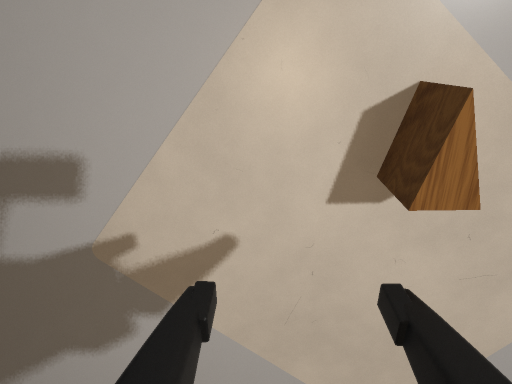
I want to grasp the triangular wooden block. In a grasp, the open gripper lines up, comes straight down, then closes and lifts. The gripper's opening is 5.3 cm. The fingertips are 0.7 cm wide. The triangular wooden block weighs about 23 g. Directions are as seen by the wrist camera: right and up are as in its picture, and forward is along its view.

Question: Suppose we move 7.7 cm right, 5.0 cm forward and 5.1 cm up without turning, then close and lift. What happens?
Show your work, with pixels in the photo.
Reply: Open fingertips: (384, 156) and (494, 155)
Their height above the table: 2.4 cm
Way in: clear.
The fingers overlap it by 2.1 cm from their tips.
Width at the pads: 2.2 cm
Once gripped, the pads press on it about 15° from head-on.
Weight: about 23 g
Center of mass: (428, 158), 0.2 cm horizontally from the middle of where it's gripped
The pads can hold that.
Answer: It's held firmly, and lifts cleanly.

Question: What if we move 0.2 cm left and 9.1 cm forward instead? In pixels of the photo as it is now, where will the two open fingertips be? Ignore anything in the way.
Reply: (232, 244) and (316, 245)

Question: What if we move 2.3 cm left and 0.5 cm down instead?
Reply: (146, 306) and (307, 309)

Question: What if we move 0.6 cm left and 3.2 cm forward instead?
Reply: (211, 268) and (333, 269)
